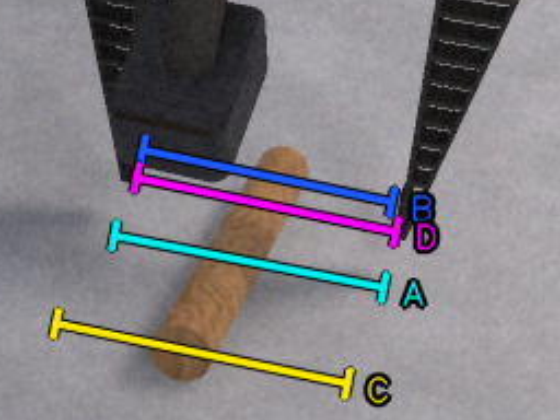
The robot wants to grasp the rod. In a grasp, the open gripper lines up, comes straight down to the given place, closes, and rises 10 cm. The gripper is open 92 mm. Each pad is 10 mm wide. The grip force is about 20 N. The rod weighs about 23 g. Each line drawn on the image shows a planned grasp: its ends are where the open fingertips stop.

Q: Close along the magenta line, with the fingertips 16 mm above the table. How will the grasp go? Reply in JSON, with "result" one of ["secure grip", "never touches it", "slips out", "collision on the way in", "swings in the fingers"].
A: {"result": "slips out"}
